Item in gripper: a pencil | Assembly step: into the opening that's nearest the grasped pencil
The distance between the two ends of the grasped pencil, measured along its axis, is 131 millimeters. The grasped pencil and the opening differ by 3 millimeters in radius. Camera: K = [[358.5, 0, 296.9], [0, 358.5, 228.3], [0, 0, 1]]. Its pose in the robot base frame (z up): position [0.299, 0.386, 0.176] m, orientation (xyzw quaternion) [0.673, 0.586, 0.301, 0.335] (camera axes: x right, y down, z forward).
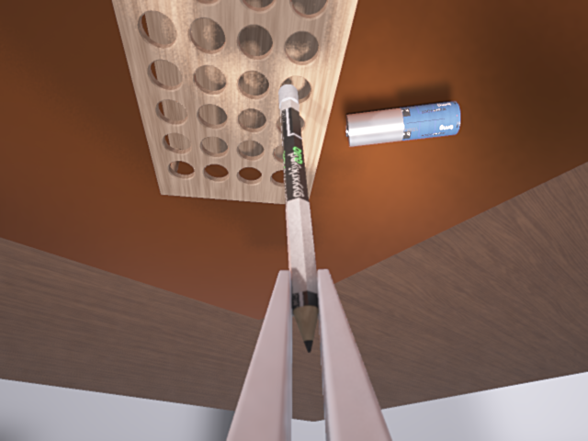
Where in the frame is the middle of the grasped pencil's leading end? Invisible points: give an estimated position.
(287, 91)
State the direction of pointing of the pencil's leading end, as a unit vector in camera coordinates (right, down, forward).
[-0.06, -0.81, 0.59]
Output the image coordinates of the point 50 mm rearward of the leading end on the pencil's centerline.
(293, 160)
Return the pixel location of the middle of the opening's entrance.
(295, 91)
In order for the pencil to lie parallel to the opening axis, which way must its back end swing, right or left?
left
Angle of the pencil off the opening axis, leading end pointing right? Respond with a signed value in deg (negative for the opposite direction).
-2.9
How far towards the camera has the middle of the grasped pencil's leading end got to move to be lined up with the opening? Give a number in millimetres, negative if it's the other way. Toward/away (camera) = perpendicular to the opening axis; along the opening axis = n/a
0.1
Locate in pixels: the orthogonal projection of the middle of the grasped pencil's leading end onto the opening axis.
(295, 91)
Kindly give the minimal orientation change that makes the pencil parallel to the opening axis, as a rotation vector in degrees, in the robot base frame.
[3, -1, 0]
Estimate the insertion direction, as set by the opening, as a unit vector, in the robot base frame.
[0.00, 0.00, -1.00]
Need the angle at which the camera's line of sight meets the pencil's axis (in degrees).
32.9°
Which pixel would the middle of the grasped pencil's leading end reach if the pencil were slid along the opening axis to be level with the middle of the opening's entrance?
(287, 91)
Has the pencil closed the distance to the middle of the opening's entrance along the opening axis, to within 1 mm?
yes
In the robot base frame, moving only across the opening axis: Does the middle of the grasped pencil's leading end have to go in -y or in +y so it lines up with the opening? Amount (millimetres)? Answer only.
+y, 4.0 mm
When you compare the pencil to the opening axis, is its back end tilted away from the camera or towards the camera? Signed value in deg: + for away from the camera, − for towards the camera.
0.2
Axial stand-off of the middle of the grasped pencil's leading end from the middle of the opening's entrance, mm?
0.3 mm
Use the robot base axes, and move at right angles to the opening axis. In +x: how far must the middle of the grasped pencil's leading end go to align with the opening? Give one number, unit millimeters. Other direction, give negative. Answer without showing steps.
0.5
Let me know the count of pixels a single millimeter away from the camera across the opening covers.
1.8
